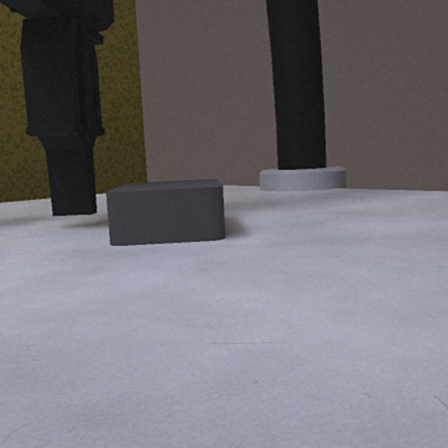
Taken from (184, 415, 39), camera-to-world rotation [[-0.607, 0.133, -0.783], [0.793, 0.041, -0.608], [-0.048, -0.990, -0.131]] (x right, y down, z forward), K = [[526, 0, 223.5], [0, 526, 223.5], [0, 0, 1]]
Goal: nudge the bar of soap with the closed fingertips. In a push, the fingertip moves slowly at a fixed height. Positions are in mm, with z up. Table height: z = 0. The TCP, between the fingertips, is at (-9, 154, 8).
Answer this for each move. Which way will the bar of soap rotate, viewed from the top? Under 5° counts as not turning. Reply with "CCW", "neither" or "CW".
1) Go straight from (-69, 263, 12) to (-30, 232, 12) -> neither
